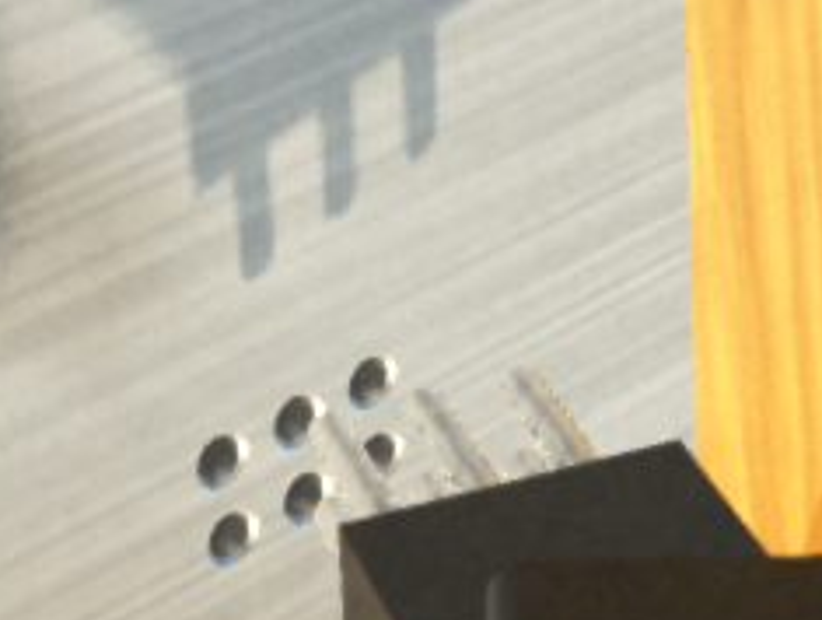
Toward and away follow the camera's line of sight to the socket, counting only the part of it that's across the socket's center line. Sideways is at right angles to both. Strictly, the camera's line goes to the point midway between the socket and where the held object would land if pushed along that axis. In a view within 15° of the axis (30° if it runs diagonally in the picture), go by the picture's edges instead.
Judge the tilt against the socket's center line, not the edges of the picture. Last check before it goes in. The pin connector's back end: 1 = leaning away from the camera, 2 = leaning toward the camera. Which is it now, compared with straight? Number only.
2

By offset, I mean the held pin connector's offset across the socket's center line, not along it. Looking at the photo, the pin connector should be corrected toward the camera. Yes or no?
No

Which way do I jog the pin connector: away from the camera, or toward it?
away

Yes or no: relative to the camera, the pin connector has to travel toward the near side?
No

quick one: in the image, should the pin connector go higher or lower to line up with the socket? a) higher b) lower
b

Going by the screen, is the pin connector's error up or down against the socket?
The error is up on the screen.

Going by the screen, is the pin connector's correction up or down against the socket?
The correction is down on the screen.

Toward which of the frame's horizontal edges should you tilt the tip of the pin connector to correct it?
Toward the bottom edge
